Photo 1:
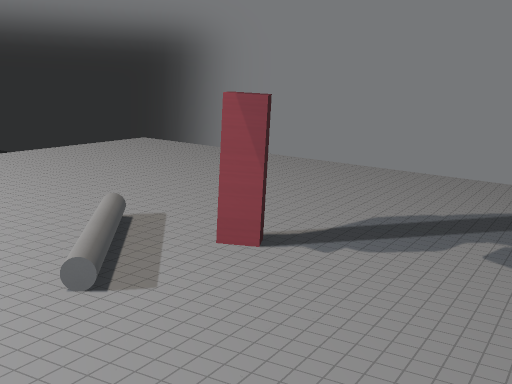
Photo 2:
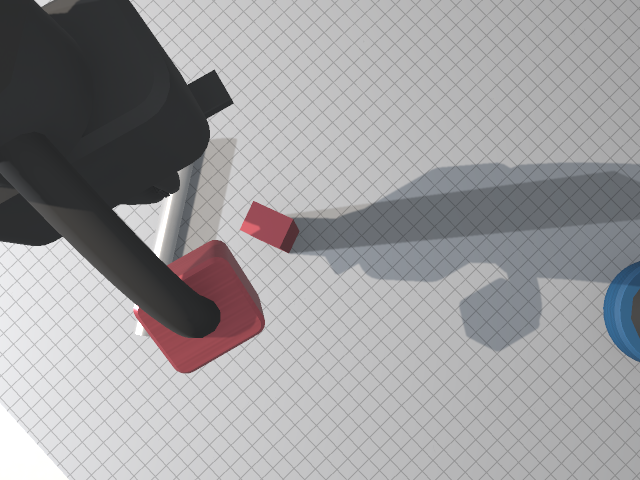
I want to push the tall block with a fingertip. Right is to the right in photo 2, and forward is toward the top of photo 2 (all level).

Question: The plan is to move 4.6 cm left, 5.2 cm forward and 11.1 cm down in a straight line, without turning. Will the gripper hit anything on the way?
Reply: No
